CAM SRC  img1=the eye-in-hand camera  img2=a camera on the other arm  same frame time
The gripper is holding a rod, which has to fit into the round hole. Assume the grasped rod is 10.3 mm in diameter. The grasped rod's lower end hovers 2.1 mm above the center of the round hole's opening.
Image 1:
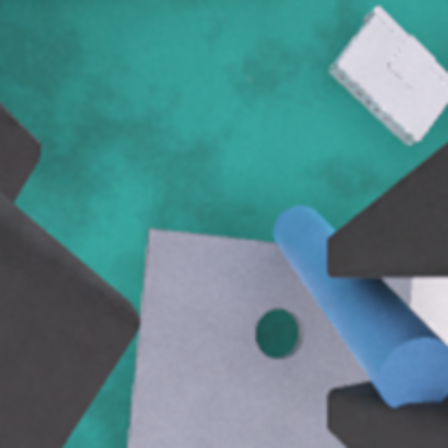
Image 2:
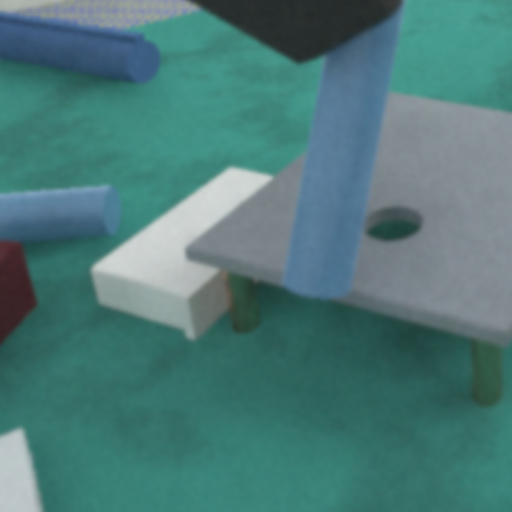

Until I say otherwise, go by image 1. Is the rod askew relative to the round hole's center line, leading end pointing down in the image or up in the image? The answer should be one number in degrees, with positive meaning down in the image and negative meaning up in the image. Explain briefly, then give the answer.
Leading end at [298, 230]
50 mm back along its center line: [388, 339]
If it were straight, that would be at [436, 203]
The difference has a component of 135.4 px down in the image
At about 7.45 px/mm, that's 135.4 / 7.45 = 18.2 mm
Its rear end leans asin(18.2 / 50) = 21° that way, so its leading end points up in the image
Answer: -21

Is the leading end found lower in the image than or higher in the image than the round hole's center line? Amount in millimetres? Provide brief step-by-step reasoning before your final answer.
Leading end at [298, 230], round hole at [279, 333]
Gap along the axis ≈ 2.1 mm
Pushed straight in, it lands at [294, 231]
Its miss has a component of 102.7 px up in the image
Scale that way ≈ 4.89 px/mm
Offset = 102.7 / 4.89 = 21.0 mm
Answer: Higher, 21.0 mm

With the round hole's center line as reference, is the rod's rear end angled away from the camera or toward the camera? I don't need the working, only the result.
Toward

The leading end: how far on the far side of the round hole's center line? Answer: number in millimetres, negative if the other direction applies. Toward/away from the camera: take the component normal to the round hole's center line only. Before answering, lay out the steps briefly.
Image 1: leading end at [298, 230], round hole at [279, 333]
Image 2: leading end at [317, 284], round hole at [392, 223]
Let g be the gap along the axis, d the offset away from image 1's camera, and s the offset downward in image 1
s ≈ -21.0 mm
In image 1 it looks -0.6 mm out along the axis: 0.34 g + 0.92 d + 0.2 s = -0.6
In image 2 it looks -8.0 mm out along the axis: 0.83 g + 0.24 d + 0.5 s = -8.0
Solving: g = 2.1 mm, d = 3.1 mm
Answer: 3.1
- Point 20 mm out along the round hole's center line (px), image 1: [318, 342]
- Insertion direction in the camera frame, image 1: [-0.25, 0.00, 0.97]
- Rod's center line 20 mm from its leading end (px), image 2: [341, 156]
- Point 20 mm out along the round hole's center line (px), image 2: [386, 120]
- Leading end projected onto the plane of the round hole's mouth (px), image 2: [318, 295]

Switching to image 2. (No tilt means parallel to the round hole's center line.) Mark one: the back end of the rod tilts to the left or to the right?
right

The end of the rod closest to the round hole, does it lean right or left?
It leans left.

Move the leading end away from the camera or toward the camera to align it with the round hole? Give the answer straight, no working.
Away
